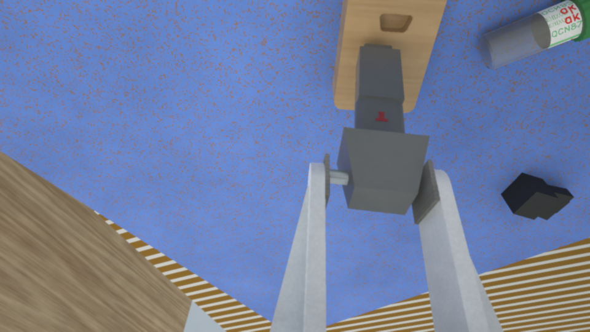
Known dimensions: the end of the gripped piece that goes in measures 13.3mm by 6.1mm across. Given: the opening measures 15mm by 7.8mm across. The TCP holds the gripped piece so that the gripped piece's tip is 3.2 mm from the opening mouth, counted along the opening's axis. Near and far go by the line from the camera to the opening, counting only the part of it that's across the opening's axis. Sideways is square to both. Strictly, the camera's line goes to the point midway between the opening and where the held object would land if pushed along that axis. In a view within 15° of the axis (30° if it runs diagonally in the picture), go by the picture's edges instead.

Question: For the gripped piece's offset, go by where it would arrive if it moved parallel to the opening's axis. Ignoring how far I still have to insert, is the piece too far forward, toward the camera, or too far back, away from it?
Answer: It's too far back.
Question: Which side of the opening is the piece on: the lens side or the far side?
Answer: the far side
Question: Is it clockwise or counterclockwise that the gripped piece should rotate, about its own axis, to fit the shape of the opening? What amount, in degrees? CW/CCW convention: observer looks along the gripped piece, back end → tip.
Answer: 1° clockwise
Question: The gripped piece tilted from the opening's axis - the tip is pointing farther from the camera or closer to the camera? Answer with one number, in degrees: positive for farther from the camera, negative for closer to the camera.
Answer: -10
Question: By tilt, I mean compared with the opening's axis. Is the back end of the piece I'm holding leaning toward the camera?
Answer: No.
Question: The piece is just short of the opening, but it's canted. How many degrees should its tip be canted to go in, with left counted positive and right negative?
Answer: +14°
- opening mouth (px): (395, 23)
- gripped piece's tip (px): (377, 49)
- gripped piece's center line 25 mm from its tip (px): (377, 84)
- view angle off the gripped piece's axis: 36°
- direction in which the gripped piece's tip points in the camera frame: [0.12, -0.81, 0.57]
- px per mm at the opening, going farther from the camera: 2.1
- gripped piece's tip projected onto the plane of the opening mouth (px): (376, 47)
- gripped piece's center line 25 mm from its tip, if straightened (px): (386, 70)
